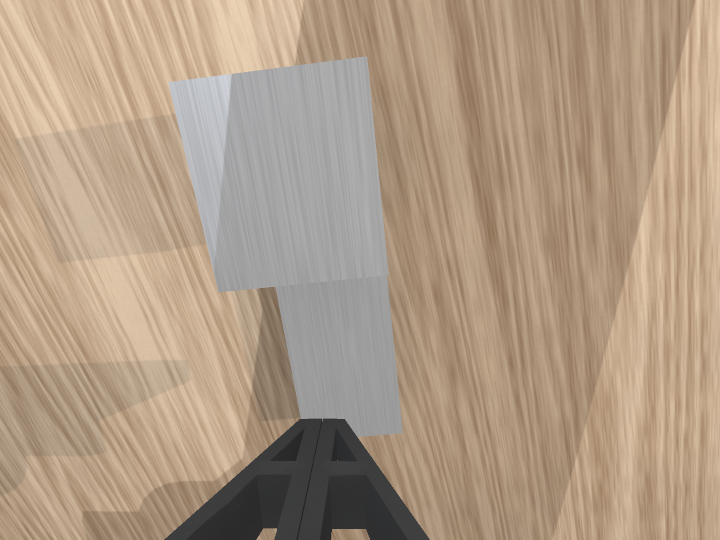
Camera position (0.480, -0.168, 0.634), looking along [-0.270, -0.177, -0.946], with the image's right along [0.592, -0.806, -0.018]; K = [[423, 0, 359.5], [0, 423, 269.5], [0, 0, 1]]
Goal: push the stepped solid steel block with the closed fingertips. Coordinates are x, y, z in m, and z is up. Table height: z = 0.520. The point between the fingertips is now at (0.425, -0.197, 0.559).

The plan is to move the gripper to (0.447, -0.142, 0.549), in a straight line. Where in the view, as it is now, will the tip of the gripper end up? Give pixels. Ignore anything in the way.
(162, 188)

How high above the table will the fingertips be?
0.029 m

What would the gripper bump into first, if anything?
The stepped solid steel block

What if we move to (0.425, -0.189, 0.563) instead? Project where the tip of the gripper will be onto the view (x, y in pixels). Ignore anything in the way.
(286, 424)
